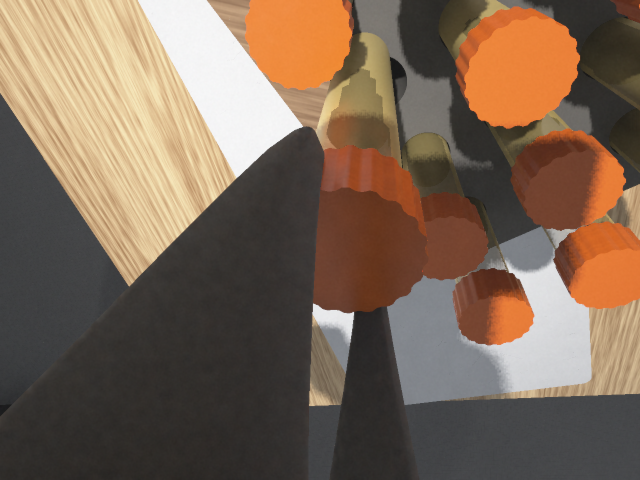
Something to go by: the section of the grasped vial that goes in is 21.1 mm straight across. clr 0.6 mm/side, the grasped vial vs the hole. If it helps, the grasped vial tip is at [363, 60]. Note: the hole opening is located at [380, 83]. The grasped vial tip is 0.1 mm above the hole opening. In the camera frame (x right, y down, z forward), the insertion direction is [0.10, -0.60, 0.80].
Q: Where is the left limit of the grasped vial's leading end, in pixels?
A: [340, 59]
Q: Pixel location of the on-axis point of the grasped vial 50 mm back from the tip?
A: [360, 101]
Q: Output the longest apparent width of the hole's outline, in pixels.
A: 56 px
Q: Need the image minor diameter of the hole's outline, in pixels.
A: 52 px
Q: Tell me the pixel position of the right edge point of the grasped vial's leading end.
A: [387, 61]
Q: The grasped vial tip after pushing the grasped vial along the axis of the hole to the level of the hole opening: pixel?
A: [363, 60]
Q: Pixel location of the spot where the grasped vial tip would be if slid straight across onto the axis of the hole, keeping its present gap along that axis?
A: [380, 83]
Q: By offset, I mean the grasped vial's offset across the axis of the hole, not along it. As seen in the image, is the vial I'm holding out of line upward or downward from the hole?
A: upward
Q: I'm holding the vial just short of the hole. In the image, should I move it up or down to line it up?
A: down
